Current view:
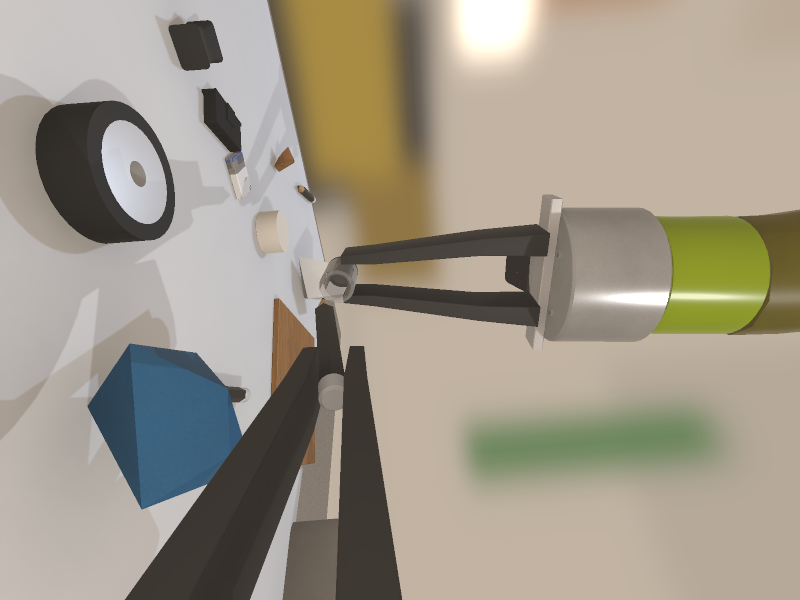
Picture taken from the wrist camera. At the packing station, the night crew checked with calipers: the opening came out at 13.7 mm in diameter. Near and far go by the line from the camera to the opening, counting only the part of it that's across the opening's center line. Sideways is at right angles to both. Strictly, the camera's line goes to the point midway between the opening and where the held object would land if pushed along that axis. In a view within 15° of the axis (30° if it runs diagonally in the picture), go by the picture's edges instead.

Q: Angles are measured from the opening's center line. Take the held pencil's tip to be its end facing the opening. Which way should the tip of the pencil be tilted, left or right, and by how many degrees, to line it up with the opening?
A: Right, 10 degrees
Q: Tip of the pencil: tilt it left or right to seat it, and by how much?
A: Right by 10°
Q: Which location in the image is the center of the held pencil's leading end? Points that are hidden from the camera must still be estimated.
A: [323, 298]
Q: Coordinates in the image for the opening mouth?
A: [336, 287]
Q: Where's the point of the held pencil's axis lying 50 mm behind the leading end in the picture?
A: [328, 345]
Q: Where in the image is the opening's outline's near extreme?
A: [341, 276]
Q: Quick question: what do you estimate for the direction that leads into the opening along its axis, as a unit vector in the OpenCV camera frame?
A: [-0.02, -0.37, 0.93]
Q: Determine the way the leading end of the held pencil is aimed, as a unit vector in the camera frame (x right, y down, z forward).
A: [-0.21, -0.37, 0.90]
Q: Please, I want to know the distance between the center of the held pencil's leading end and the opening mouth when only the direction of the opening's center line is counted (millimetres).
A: 21 mm
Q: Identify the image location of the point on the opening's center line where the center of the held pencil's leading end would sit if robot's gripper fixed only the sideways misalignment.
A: [331, 301]
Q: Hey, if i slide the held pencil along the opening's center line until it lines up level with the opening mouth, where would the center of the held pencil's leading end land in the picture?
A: [328, 284]
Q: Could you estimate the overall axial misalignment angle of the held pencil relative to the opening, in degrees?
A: 11°
